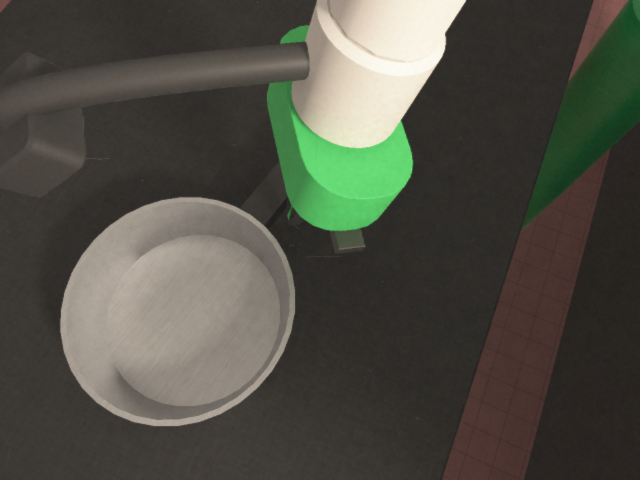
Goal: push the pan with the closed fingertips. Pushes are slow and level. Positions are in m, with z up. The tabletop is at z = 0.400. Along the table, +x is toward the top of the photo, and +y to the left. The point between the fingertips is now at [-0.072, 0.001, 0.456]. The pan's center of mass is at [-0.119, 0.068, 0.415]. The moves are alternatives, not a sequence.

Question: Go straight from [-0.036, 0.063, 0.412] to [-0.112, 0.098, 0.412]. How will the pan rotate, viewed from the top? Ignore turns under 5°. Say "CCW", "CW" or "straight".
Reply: CCW

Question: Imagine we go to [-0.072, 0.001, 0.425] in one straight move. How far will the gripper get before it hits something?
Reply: All the way

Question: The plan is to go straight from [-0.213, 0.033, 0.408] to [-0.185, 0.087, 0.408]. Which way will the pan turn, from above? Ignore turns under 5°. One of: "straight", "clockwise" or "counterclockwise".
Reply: clockwise

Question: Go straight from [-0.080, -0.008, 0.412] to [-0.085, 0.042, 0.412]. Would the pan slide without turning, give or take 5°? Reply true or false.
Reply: false

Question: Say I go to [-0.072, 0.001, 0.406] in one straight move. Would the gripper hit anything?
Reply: No

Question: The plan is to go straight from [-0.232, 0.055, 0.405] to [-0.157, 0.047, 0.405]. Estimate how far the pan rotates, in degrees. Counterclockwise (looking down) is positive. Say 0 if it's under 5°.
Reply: 14

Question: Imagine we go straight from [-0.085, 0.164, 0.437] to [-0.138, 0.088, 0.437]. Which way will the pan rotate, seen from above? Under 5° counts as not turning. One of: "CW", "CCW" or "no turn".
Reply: CCW

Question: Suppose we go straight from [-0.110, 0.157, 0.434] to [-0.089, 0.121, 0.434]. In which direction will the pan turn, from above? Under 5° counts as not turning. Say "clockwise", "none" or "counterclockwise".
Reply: clockwise

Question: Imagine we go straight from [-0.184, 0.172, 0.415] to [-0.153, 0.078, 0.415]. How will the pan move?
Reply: It slides, and turns counterclockwise by about 15° (seen from above).
